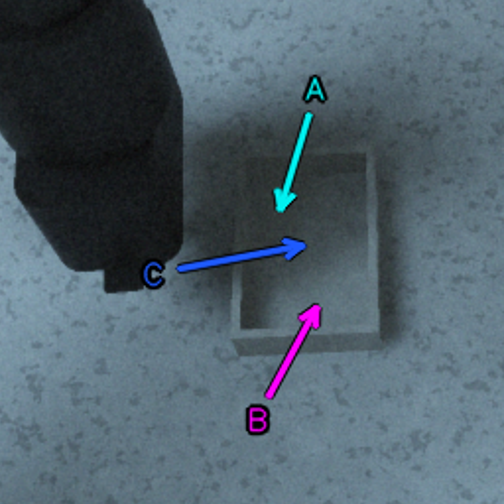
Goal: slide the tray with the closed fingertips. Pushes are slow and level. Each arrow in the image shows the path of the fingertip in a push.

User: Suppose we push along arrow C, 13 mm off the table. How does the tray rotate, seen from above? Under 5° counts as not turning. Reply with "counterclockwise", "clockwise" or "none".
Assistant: none
